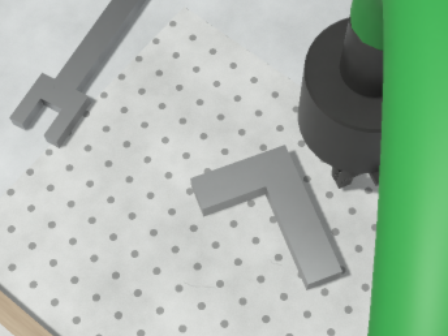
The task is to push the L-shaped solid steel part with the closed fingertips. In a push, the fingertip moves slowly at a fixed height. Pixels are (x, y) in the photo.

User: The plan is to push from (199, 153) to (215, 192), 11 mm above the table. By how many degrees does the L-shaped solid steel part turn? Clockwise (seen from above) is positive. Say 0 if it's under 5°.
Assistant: -13
